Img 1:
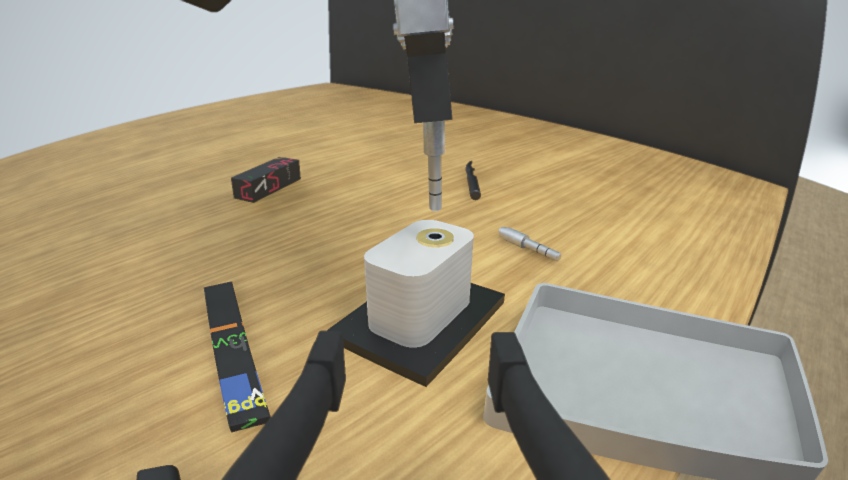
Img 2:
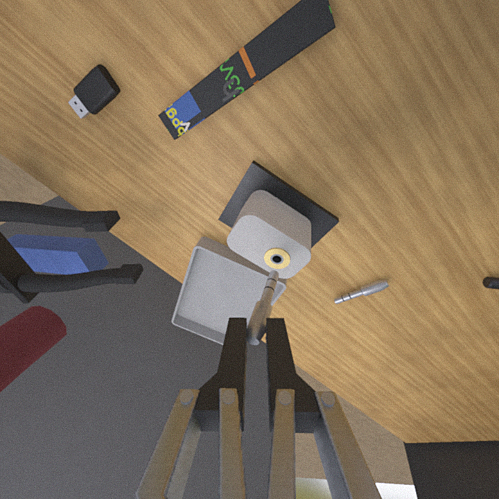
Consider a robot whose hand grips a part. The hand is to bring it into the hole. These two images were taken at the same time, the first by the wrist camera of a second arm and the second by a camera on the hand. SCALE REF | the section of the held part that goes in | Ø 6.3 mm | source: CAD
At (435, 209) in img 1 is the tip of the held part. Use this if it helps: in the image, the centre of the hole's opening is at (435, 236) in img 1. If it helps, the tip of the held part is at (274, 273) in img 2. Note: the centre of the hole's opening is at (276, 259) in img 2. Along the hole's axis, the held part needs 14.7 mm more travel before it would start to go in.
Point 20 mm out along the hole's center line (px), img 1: (436, 199)
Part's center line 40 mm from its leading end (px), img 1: (433, 131)
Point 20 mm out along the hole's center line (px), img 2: (273, 278)
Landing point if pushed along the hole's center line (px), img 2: (277, 259)
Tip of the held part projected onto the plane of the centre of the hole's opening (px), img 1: (435, 236)
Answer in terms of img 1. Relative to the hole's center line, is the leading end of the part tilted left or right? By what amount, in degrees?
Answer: Right, 2 degrees
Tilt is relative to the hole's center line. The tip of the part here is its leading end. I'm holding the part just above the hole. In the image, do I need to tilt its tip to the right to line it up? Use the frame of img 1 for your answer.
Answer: No
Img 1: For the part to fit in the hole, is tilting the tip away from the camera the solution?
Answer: No
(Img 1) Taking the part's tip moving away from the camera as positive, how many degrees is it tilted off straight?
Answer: 5°
